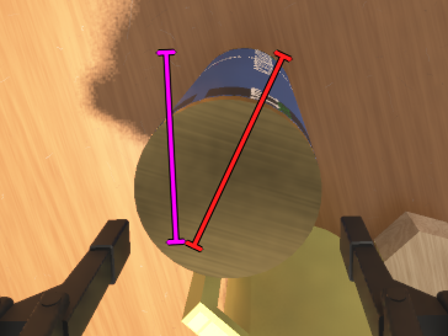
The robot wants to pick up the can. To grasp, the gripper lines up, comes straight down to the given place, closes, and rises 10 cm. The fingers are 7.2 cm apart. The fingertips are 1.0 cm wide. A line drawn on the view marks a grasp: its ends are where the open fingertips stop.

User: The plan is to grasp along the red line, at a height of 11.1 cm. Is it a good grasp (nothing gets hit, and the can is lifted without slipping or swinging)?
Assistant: Yes.
